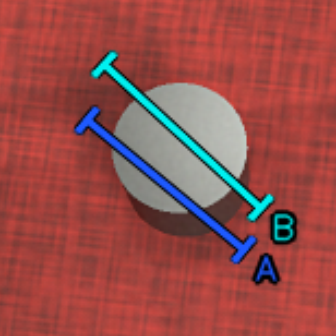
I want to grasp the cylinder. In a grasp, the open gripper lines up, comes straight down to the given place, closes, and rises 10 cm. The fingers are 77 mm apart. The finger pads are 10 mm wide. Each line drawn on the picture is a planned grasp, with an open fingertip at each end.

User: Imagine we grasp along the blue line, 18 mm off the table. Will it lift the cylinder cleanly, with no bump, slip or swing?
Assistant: Yes.
